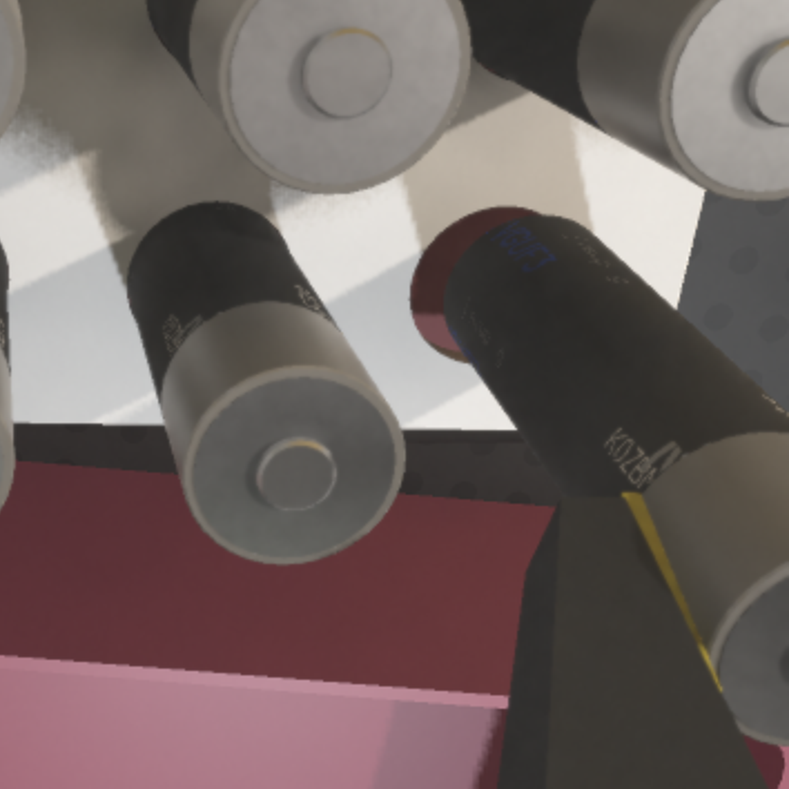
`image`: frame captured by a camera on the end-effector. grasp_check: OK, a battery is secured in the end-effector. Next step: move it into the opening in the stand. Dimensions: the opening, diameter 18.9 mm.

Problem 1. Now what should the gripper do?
Swing the battery's back end 4° up in the image, pivoting on its tip. Move the battery 3 mm left. Then slide it straight in.
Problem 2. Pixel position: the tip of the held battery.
[525, 291]
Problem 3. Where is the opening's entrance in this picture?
[493, 287]
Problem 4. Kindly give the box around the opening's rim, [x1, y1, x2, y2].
[409, 206, 578, 364]
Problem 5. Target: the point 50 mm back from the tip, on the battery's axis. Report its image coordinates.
[738, 535]
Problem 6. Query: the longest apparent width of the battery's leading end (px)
176 px
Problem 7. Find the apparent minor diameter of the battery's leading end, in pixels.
142 px
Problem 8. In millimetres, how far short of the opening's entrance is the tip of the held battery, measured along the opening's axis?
3 mm
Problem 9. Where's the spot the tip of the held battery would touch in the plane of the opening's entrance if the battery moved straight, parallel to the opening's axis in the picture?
[516, 284]
